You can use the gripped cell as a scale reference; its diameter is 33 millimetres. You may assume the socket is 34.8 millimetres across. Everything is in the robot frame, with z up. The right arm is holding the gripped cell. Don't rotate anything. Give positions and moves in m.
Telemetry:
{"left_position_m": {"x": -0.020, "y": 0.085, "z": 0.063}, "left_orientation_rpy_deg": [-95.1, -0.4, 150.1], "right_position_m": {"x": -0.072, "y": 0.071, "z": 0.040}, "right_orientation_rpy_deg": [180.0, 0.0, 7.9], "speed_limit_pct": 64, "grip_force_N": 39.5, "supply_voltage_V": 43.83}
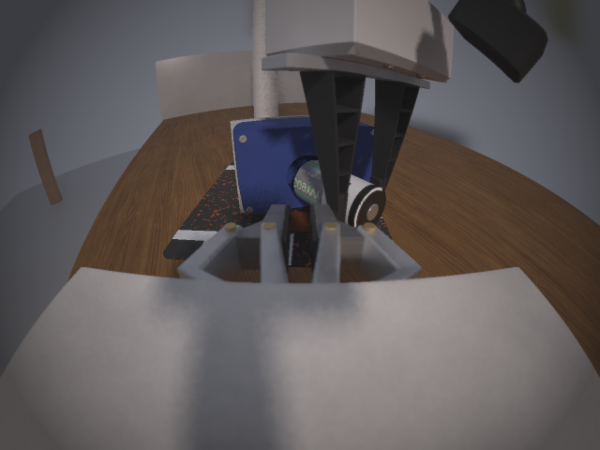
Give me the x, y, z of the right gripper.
{"x": -0.072, "y": 0.071, "z": 0.040}
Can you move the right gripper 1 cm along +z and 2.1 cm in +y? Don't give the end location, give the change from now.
{"x": 0.000, "y": 0.021, "z": 0.010}
